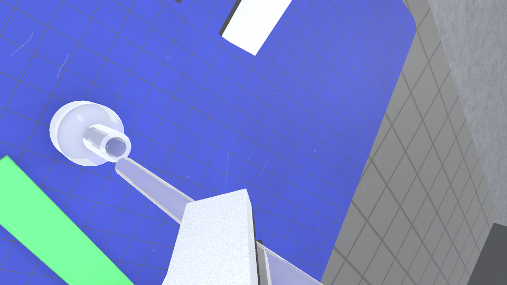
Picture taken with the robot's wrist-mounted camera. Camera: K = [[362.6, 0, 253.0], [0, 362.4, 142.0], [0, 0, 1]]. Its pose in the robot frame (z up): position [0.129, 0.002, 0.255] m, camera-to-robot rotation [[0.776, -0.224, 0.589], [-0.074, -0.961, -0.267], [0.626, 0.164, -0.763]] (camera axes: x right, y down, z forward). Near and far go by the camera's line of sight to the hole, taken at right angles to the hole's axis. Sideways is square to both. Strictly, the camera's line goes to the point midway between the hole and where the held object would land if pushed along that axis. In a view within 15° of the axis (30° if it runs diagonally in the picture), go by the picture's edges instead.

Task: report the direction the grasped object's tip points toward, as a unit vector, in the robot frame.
[0.03, 0.02, -1.00]
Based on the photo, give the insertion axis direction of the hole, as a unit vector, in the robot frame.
[0.00, 0.00, -1.00]
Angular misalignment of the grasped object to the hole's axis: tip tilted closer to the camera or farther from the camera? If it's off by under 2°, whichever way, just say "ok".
ok
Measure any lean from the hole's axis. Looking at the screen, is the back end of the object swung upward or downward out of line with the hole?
downward
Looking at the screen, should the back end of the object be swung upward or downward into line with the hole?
upward
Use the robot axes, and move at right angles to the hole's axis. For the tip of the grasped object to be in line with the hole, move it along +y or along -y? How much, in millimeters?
+y, 4 mm
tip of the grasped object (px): [124, 166]
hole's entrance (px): [116, 147]
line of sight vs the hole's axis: 21°
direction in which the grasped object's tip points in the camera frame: [-0.60, -0.19, 0.77]
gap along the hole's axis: 21 mm
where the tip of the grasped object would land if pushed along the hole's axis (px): [109, 157]
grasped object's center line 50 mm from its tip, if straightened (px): [176, 197]
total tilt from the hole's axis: 2°
